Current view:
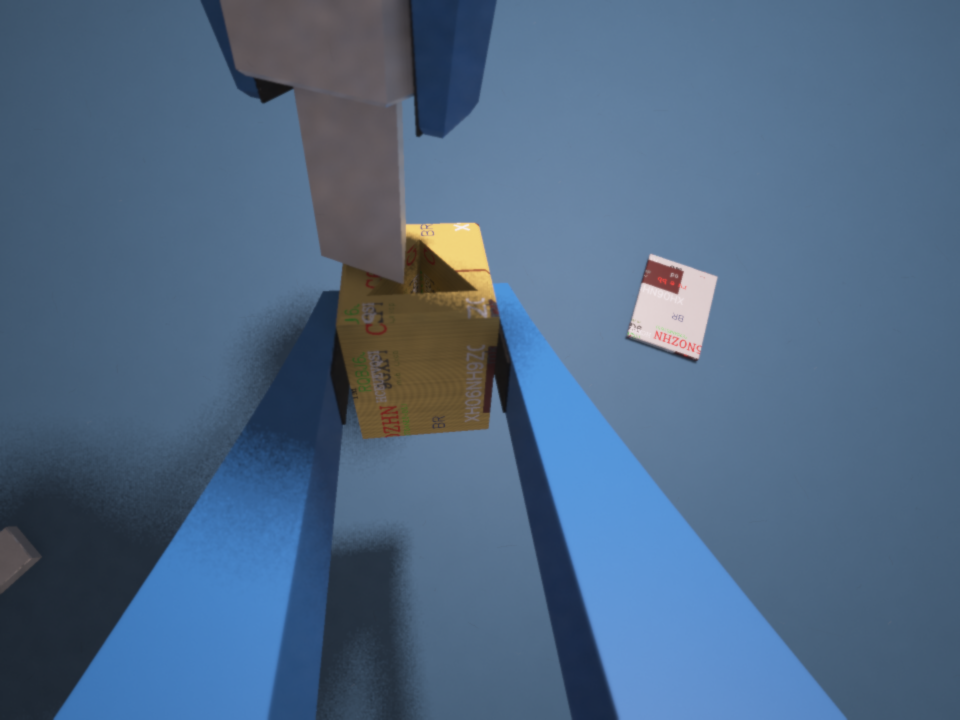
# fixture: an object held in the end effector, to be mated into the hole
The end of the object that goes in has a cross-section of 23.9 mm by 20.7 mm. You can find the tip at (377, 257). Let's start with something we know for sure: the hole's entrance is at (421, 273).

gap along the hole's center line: 1 mm
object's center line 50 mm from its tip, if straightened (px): (346, 22)
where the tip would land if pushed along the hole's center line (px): (377, 261)
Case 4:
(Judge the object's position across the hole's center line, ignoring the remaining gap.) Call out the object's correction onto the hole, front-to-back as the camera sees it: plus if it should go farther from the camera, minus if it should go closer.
-6 mm
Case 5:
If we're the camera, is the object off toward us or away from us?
away from us
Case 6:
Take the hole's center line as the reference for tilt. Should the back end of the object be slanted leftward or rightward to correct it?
It should be slanted leftward.
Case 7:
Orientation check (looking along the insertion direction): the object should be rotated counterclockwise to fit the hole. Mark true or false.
True
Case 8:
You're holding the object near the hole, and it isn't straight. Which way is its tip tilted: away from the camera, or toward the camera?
toward
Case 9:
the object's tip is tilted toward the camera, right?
yes
